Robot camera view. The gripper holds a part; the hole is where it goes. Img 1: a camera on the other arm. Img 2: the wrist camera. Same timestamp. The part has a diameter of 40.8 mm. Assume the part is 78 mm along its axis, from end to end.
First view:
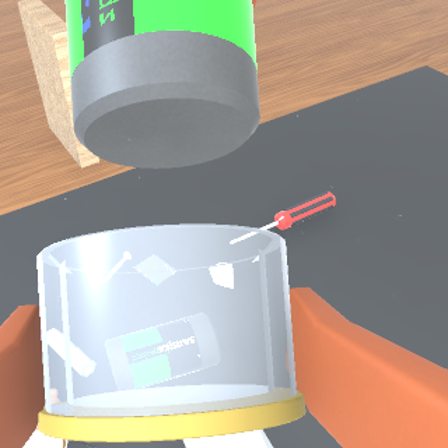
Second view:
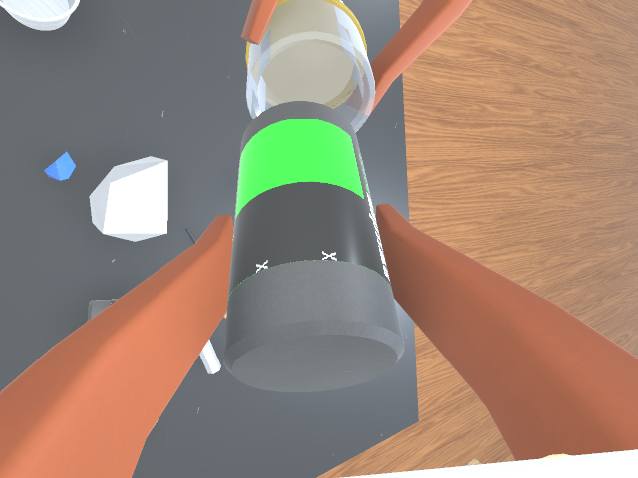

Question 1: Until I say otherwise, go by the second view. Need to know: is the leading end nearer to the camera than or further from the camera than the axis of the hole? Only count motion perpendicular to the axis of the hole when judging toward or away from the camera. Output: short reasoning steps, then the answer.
The second view: leading end at [299, 149], hole at [311, 100]
The first view: leading end at [167, 138], hole at [161, 254]
Let g be the gap along the axis, d the offset away from the second view's camera, and s the offset to the right in the second view
s ≈ -6.1 mm
In the second view it looks 16.0 mm out along the axis: 0.52 g + 0.85 d + 0.03 s = 16.0
In the first view it looks 25.1 mm out along the axis: 0.98 g - 0.14 d + 0.12 s = 25.1
Solving: g = 26.7 mm, d = 2.7 mm
Answer: further
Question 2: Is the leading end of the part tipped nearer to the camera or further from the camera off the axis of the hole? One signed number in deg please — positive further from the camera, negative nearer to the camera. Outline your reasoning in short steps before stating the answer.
Leading end at [299, 149]
50 mm back along its center line: [308, 266]
If it were straight, that would be at [308, 266]
The difference has a component of 0.0 px nearer to the camera
At about 2.05 px/mm, that's 0.0 / 2.05 = 0.0 mm
Its rear end leans asin(0.0 / 50) = 0° that way
Answer: 0
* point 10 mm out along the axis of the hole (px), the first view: [158, 206]
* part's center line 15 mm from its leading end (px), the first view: [163, 72]
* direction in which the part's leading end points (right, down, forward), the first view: [0.07, 1.00, -0.03]
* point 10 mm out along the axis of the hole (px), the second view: [313, 114]
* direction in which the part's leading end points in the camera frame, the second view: [-0.08, -0.79, 0.61]
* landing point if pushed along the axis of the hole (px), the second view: [296, 107]
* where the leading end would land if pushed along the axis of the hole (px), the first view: [175, 258]
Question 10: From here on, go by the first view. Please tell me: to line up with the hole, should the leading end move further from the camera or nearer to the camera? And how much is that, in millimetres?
6.0 mm nearer
